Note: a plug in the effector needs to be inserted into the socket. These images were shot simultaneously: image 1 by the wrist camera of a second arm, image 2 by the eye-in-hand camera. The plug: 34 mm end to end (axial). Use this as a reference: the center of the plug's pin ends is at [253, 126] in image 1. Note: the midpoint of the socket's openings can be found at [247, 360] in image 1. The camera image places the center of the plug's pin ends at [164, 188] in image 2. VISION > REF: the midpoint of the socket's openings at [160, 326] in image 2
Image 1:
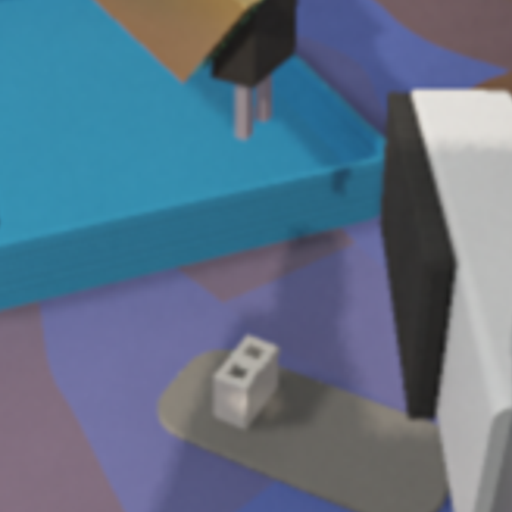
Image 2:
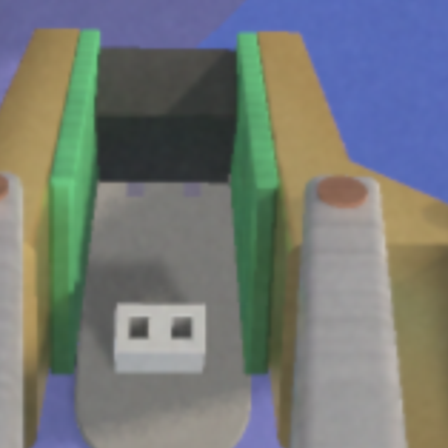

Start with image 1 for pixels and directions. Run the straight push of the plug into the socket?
No. Move the plug 0.5 mm to the left. Then push it straight in.
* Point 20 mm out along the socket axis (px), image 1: [247, 297]
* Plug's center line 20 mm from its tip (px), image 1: [254, 34]
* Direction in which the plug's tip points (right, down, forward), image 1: [-0.03, 0.81, 0.59]
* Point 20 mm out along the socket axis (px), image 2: [161, 292]
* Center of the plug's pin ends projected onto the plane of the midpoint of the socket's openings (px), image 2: [160, 323]
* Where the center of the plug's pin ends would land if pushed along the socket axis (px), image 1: [249, 361]
